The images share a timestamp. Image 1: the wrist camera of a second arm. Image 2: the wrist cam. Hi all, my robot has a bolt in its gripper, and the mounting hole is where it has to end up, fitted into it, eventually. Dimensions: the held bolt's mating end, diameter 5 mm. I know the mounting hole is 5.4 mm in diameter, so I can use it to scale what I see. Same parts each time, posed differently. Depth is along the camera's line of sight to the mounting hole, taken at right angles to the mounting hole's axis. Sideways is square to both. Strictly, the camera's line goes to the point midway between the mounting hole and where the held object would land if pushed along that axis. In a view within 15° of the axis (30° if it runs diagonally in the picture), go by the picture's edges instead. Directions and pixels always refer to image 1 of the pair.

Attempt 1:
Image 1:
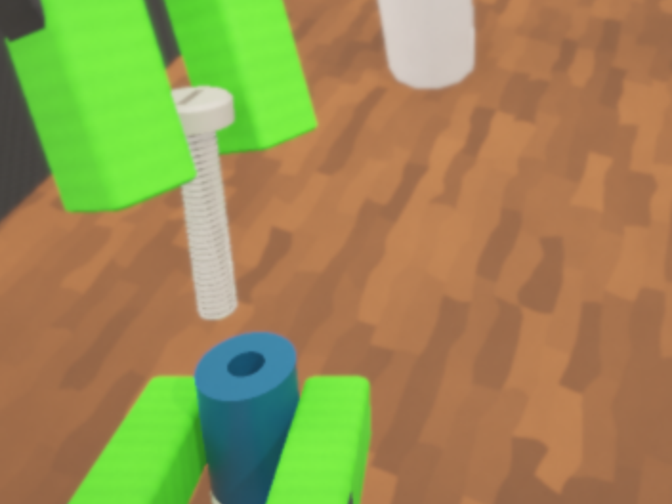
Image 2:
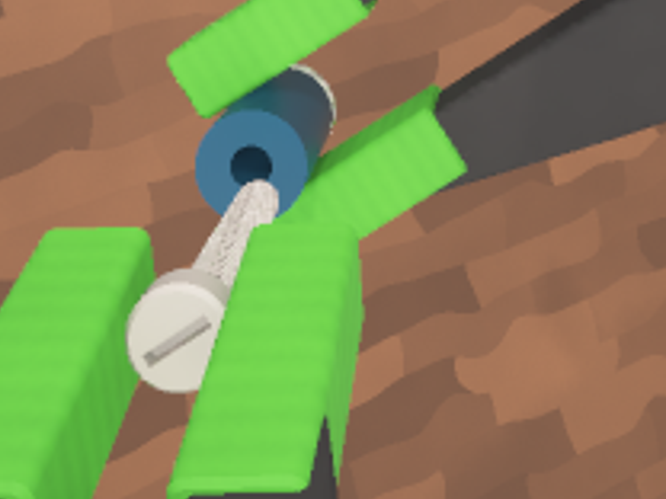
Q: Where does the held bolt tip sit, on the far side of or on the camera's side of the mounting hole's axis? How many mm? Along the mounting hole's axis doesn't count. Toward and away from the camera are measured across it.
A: camera's side, 2.5 mm

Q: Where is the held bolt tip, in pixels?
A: (217, 309)

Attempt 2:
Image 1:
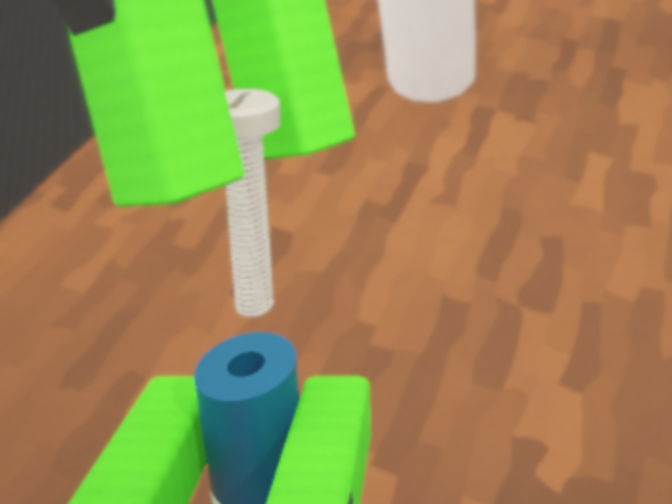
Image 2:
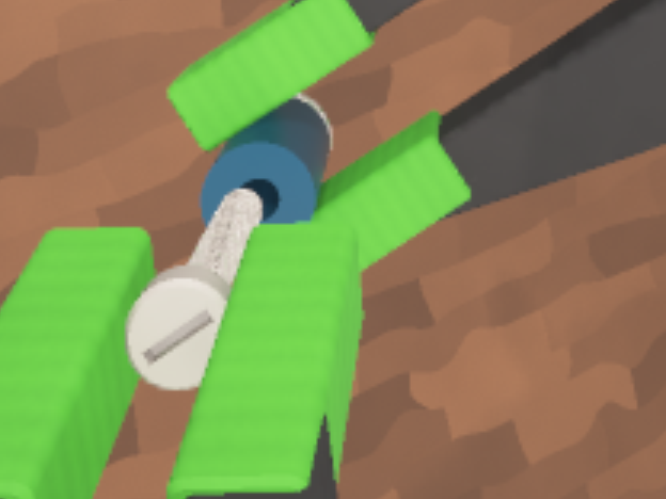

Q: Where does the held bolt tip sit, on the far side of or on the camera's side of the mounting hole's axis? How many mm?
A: camera's side, 2.6 mm

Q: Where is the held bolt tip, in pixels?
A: (254, 306)
